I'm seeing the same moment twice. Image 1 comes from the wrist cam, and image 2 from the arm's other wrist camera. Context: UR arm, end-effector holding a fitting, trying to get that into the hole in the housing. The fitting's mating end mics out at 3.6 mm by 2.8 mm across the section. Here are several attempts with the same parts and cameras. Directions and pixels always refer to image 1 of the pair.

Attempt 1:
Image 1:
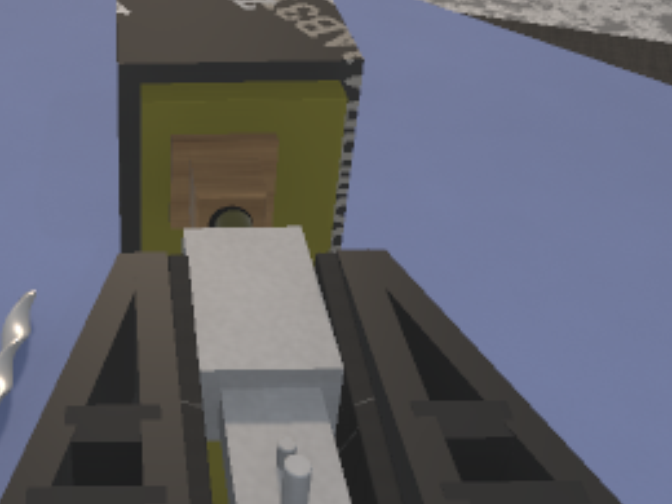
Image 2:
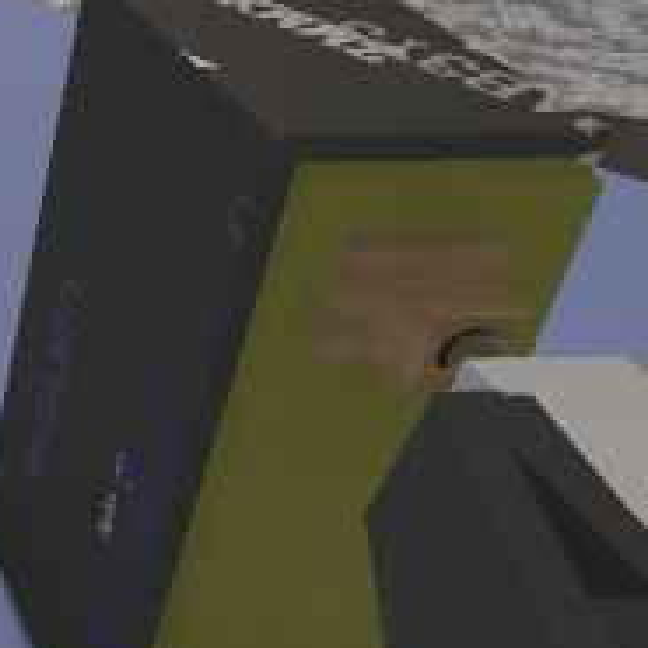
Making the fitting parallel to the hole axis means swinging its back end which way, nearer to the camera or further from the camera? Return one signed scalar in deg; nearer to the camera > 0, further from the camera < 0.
0
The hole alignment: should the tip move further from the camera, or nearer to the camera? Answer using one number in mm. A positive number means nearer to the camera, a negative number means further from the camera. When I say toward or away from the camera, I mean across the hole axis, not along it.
0.0
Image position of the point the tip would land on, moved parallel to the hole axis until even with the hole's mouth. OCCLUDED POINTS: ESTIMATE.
(232, 223)

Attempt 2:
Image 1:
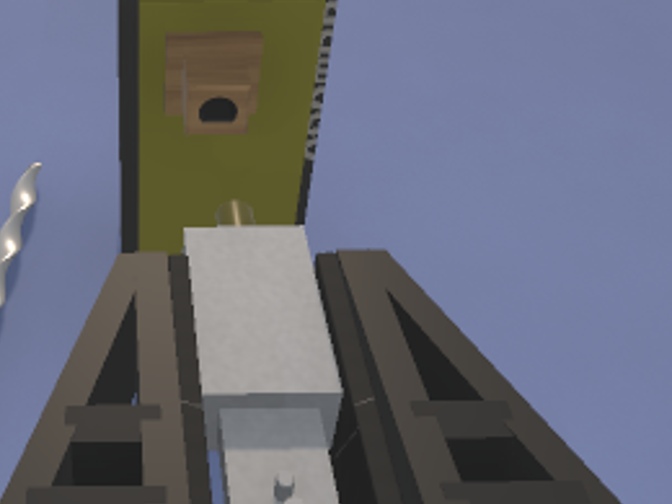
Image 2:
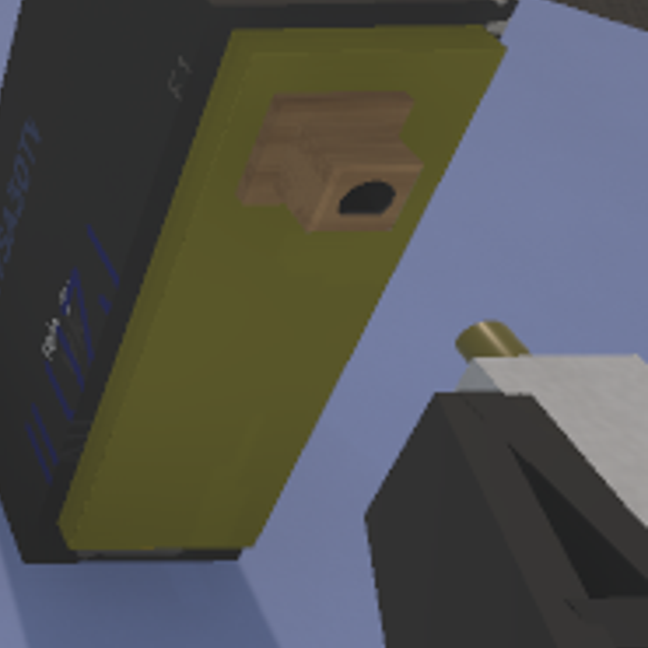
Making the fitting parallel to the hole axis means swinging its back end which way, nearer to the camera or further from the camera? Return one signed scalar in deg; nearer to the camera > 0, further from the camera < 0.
0
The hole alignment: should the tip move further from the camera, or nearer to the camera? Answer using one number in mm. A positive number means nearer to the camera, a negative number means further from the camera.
0.0
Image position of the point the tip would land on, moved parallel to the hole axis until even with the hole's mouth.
(218, 112)

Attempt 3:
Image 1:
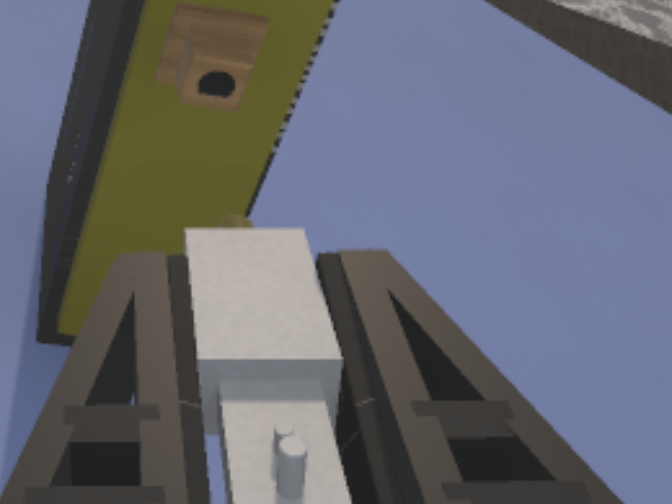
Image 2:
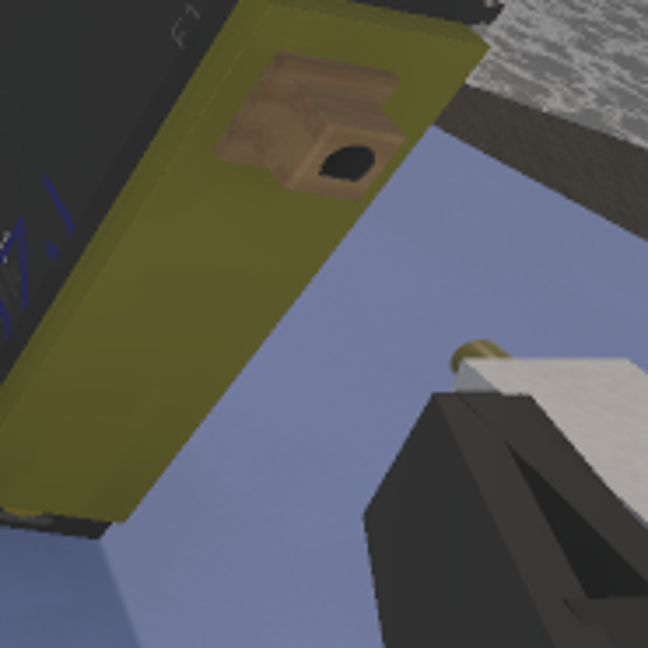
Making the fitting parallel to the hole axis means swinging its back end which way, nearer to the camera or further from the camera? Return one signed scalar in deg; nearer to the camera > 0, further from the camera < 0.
-12
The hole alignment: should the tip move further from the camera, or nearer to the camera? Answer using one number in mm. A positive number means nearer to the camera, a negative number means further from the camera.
2.9
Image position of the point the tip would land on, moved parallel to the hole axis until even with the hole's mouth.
(216, 106)
